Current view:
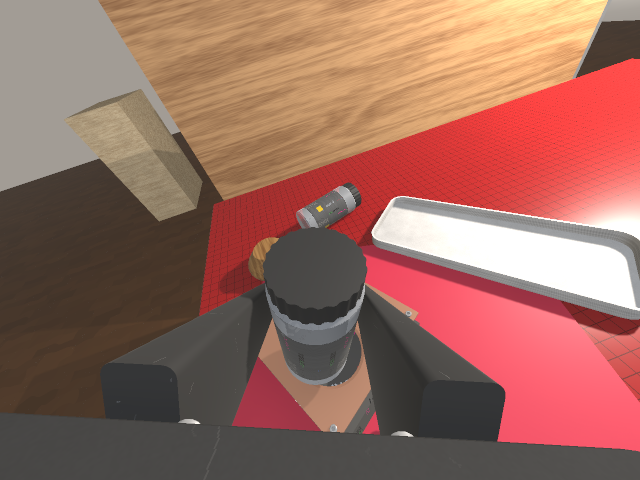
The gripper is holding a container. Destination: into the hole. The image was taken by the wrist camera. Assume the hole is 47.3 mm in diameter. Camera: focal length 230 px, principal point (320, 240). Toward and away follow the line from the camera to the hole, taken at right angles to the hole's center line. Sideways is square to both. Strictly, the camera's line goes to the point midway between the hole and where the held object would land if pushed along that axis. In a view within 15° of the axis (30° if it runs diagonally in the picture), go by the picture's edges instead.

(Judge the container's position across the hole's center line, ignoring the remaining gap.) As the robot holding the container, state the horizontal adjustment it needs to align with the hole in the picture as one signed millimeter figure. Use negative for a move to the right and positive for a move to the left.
-8.3 mm

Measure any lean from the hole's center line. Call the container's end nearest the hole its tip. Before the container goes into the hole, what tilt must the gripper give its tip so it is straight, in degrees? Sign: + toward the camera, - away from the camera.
+7°

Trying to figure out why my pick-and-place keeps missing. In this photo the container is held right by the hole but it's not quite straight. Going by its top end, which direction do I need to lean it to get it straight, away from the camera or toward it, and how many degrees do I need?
Away from the camera, 7°

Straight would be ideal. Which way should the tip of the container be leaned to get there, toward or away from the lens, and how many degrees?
Toward the lens, 7°

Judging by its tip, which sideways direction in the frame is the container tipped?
Left

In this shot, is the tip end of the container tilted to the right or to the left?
It's tilted to the left.

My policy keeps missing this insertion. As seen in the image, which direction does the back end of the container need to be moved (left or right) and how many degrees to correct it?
Left, 11 degrees
